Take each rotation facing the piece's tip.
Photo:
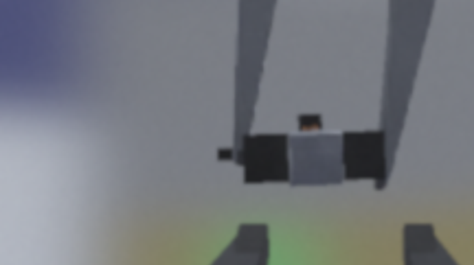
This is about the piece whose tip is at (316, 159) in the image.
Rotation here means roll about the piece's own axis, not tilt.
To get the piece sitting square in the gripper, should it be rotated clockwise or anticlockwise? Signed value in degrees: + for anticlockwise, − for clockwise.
-11.9
